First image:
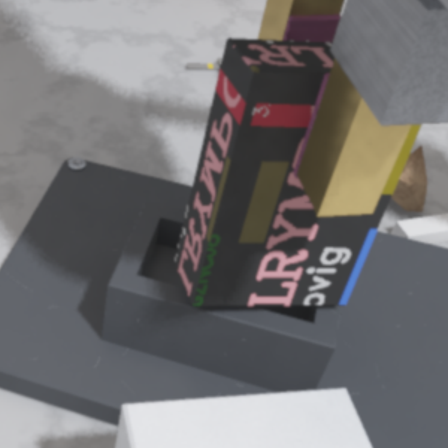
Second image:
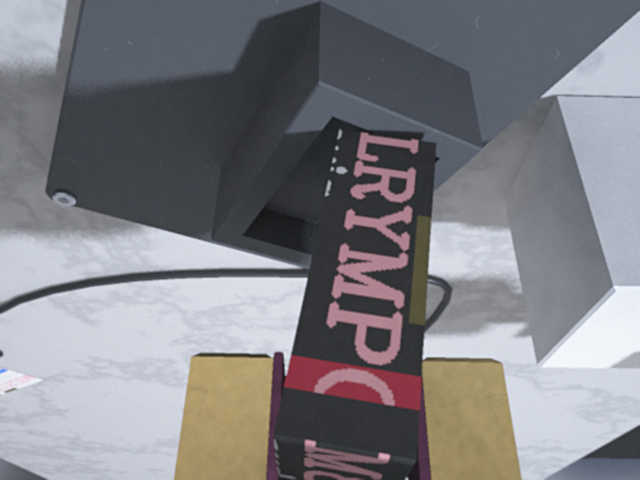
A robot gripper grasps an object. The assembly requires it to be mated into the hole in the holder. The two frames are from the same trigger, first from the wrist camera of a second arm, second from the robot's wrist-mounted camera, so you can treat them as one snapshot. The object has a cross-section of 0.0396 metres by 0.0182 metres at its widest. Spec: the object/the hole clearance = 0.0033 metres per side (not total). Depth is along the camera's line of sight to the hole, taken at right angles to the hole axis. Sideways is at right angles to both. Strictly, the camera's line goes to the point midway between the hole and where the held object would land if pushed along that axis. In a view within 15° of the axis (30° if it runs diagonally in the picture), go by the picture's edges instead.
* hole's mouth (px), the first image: (232, 267)
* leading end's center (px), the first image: (257, 284)
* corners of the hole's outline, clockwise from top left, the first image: (160, 217), (326, 259), (314, 323), (136, 275)
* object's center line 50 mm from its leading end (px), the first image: (318, 97)
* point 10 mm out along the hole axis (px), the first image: (240, 239)
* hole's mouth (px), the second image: (331, 200)
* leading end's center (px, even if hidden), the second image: (376, 203)
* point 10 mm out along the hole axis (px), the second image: (331, 238)
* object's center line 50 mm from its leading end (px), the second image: (343, 433)
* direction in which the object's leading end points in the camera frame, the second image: [0.17, -0.78, 0.60]
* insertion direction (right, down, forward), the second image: [0.01, -0.84, 0.54]
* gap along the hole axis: 3 mm
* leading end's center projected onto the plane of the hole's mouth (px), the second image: (375, 192)
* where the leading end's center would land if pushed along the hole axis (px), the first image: (255, 292)

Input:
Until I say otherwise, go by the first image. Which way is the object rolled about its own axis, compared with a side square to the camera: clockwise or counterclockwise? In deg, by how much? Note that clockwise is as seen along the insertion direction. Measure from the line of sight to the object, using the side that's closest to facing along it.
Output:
counterclockwise, 28°

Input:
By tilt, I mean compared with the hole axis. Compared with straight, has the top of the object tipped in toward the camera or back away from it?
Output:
It has tipped 10 degrees back away from the camera.

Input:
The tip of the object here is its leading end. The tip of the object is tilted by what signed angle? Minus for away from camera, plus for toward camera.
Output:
+10°

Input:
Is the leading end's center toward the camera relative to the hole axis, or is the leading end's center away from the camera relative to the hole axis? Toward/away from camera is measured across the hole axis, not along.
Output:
toward

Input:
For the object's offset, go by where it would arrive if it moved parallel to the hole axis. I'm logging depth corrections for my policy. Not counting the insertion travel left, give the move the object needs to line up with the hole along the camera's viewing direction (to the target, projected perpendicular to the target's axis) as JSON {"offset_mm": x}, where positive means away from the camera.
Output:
{"offset_mm": 7}

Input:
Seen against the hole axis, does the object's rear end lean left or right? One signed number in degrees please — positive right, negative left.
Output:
0

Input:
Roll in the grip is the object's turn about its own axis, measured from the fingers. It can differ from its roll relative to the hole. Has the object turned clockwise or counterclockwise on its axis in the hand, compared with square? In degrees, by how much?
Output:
0°

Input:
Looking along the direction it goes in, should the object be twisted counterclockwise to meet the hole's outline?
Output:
No.

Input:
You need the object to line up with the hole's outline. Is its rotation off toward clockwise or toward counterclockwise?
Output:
It's off toward counterclockwise.

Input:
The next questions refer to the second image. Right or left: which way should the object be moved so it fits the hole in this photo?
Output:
left

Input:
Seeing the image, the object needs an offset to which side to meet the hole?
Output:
The left
